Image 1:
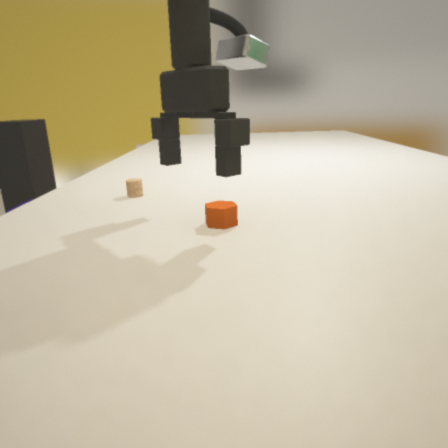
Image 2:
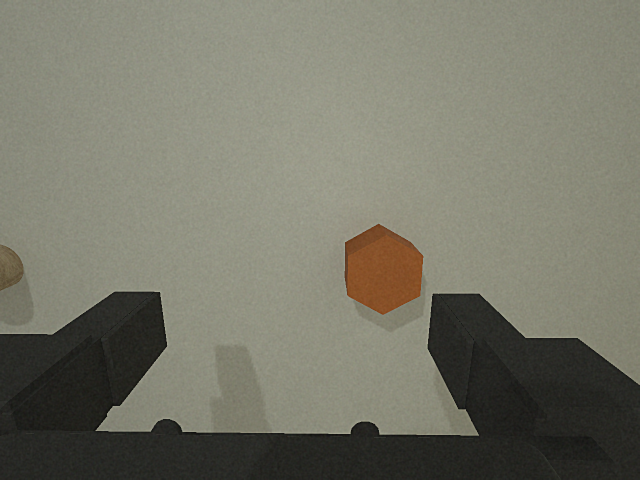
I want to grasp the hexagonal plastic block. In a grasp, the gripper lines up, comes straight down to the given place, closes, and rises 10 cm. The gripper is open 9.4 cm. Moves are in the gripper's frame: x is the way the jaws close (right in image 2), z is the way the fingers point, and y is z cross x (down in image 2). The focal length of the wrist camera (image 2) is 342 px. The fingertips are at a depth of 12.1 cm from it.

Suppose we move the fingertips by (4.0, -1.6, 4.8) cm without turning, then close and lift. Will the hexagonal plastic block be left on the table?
No.
